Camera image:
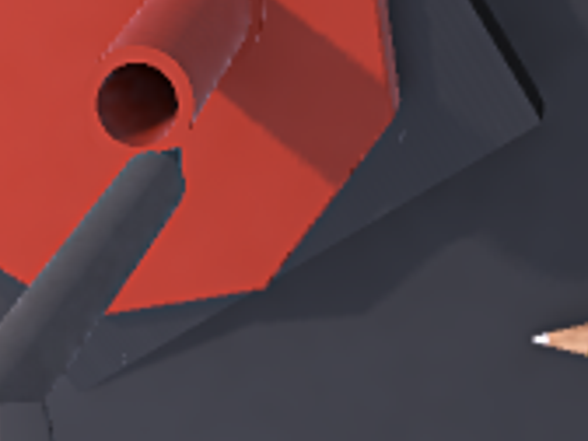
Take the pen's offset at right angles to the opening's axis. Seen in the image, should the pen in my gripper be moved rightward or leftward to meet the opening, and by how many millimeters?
Leftward, 9 mm
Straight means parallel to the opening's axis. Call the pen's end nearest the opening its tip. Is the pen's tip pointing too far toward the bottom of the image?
Yes
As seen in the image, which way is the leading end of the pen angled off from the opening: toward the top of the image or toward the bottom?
bottom
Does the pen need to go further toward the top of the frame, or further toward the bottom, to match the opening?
Further toward the top
